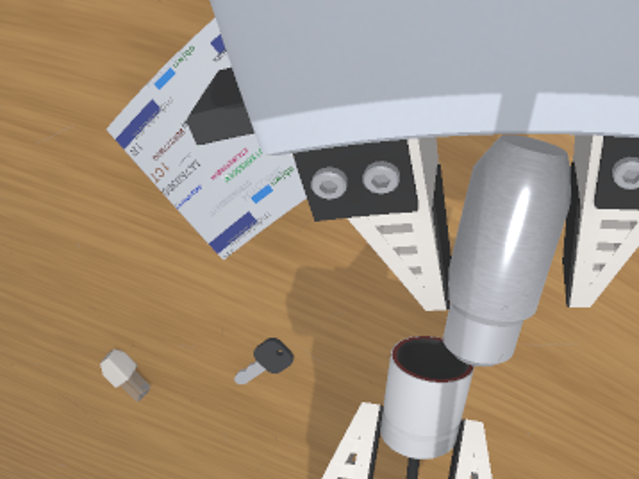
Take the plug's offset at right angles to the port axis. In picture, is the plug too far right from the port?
Yes

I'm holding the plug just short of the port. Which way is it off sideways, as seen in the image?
Right.

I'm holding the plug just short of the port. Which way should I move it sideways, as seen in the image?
Left.
